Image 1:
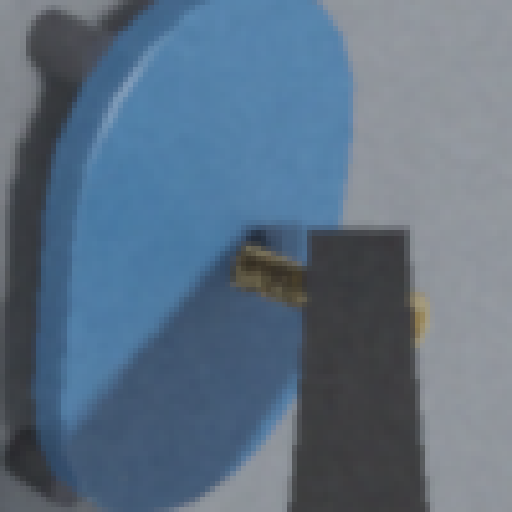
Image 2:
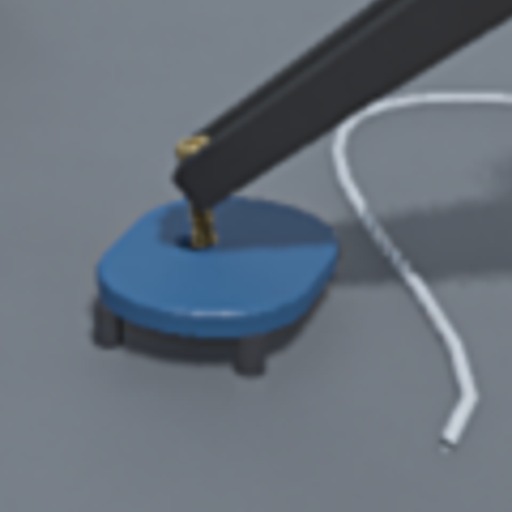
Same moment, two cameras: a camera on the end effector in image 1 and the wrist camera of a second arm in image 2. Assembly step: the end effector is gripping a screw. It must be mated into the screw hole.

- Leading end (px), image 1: (242, 265)
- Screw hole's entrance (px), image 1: (256, 259)
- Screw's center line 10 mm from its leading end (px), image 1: (337, 300)
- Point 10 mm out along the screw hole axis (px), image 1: (341, 301)
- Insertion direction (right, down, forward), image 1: [-0.76, -0.40, 0.52]
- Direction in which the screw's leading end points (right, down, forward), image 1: [-0.85, -0.32, 0.42]
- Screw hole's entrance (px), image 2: (192, 242)
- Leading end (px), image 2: (205, 243)
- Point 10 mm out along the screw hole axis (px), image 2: (194, 186)
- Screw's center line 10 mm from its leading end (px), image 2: (198, 186)
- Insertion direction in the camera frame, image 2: [-0.02, 0.96, 0.27]
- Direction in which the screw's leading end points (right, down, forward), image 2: [0.13, 0.96, 0.23]
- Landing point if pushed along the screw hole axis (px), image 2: (205, 245)
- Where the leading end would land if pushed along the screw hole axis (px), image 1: (238, 263)
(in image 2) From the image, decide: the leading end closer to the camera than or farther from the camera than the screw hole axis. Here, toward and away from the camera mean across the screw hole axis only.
Closer
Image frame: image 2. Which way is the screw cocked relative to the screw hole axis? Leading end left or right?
Right
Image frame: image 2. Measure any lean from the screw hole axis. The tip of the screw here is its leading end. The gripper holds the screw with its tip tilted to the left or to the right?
The tip is tilted to the right.
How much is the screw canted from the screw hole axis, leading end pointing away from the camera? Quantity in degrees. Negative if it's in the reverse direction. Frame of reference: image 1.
-6
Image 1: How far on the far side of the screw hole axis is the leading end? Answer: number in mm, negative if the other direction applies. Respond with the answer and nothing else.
-2.2
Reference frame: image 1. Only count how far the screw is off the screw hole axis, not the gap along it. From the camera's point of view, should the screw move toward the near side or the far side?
Toward the far side.
